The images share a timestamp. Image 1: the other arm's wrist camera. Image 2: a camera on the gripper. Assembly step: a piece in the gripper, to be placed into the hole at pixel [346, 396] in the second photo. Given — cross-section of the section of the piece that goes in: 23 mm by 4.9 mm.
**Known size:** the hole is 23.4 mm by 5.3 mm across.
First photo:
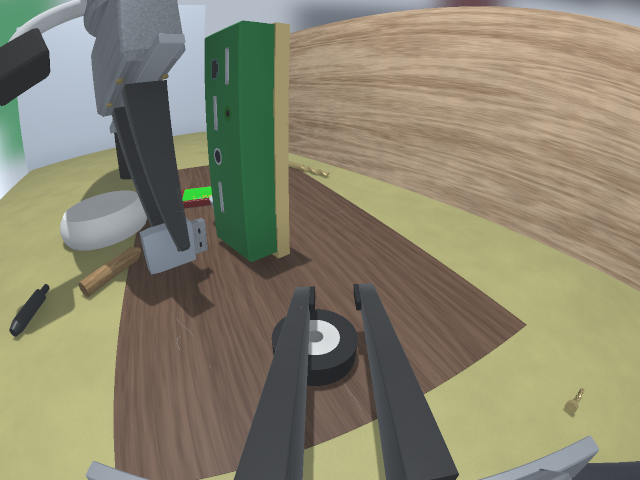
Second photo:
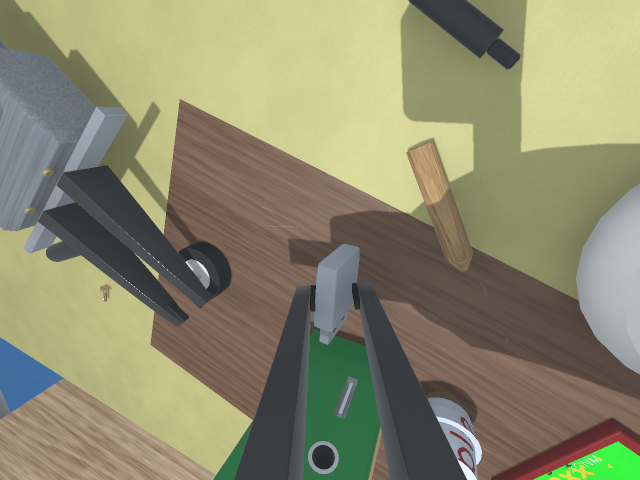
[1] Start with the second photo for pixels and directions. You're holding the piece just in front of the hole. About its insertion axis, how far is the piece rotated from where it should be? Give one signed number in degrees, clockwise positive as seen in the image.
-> +6°
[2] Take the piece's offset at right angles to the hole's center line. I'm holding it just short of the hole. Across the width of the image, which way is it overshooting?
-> To the left.
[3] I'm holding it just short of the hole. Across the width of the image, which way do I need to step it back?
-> To the right.
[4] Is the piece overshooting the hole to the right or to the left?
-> left
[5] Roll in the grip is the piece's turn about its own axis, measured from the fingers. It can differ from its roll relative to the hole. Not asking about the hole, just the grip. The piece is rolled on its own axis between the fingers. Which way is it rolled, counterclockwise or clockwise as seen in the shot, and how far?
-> Clockwise, 28°
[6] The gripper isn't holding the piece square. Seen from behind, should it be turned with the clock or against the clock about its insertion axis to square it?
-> It should be turned against the clock.
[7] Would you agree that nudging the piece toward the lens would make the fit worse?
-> No
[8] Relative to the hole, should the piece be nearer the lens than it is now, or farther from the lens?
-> Nearer
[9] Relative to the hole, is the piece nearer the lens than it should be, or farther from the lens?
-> Farther
